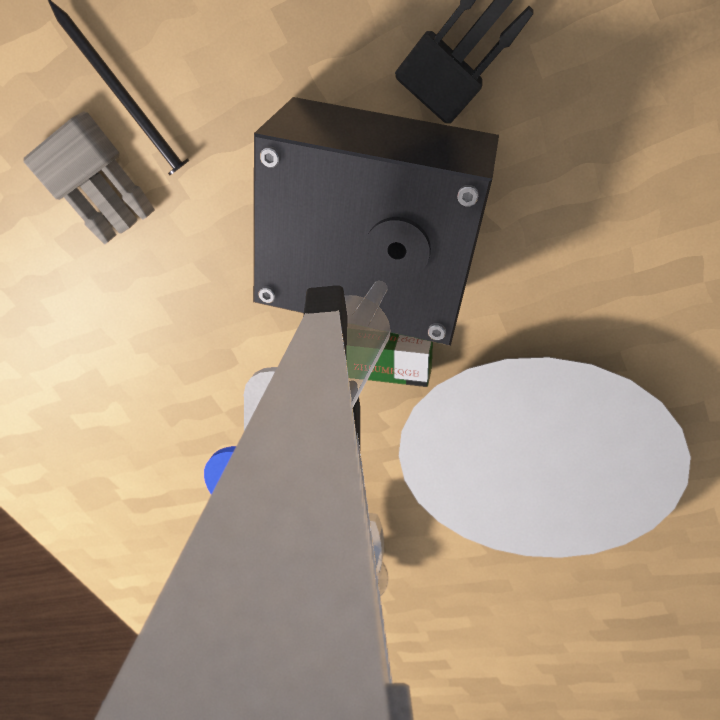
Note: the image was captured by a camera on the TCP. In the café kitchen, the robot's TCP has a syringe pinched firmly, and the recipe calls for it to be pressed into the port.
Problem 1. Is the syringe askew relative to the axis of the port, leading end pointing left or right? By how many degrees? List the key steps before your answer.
Leading end at (380, 287)
20 mm back along its center line: (357, 325)
If it were straight, that would be at (365, 326)
The difference has a component of 8.2 px left
At about 3.9 px/mm, that's 8.2 / 3.9 = 2.1 mm
Its tail end leans asin(2.1 / 20) = 6° that way, so its leading end points right
So: Right, 6°
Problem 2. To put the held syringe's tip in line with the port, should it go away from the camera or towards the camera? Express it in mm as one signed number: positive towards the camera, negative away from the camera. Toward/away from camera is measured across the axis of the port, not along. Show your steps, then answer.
Leading end at (380, 287), port at (396, 250)
Gap along the axis ≈ 18.1 mm
Pushed straight in, it lands at (392, 256)
Its miss has a component of 7.3 px away from the camera
Scale that way ≈ 2.94 px/mm
Offset = 7.3 / 2.94 = 2.5 mm
So: +2.5
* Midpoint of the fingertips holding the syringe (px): (335, 352)
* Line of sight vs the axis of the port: 29°
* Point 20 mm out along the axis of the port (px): (384, 284)
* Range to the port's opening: 19.5 cm
